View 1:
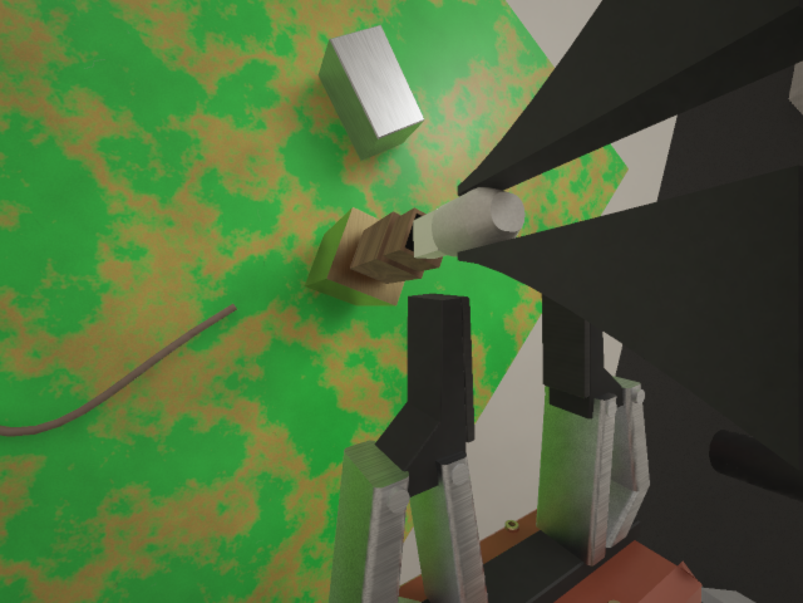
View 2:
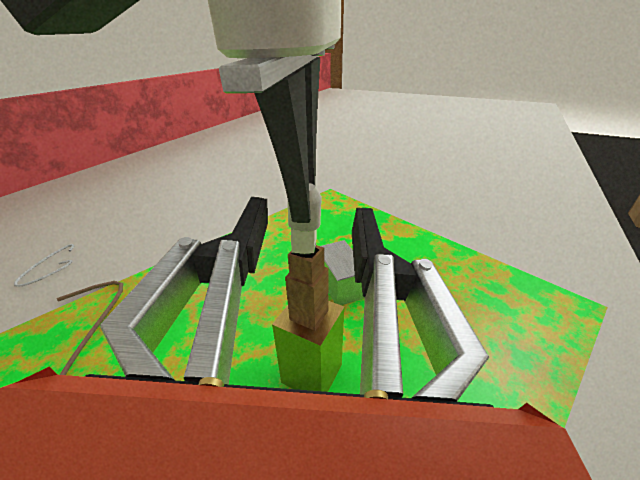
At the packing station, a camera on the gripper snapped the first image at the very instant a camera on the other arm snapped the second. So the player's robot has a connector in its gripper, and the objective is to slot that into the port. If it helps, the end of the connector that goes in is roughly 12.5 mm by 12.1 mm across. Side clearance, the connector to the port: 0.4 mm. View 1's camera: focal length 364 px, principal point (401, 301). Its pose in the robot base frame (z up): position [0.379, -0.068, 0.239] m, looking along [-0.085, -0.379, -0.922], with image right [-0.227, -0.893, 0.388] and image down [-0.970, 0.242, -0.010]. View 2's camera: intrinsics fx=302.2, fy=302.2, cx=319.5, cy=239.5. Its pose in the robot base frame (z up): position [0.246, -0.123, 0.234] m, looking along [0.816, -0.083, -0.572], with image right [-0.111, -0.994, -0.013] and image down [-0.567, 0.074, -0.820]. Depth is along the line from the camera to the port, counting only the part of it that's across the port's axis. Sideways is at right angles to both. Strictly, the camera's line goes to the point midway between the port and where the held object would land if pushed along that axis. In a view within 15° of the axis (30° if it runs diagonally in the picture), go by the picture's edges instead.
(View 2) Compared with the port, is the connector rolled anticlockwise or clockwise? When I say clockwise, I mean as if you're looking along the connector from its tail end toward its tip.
Anticlockwise
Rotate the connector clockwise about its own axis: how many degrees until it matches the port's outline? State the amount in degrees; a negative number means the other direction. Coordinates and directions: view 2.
20.1
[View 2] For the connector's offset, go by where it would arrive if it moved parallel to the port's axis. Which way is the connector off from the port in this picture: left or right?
left
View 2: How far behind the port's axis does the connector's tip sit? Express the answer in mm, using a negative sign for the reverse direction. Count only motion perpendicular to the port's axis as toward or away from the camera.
-1.4
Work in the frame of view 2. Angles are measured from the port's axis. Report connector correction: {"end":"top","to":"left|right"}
{"end":"top","to":"left"}
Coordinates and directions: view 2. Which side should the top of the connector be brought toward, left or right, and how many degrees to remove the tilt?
Left, 2.7°
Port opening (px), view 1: (427, 238)
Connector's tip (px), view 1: (429, 240)
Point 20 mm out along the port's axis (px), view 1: (457, 226)
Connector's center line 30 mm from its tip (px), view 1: (487, 219)
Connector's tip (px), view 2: (304, 247)
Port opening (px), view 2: (306, 250)
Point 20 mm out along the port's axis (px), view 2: (304, 221)
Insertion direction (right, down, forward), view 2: [0.01, 0.82, 0.57]
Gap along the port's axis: 3.3 mm
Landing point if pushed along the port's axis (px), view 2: (304, 252)
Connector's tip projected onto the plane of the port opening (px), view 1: (425, 242)
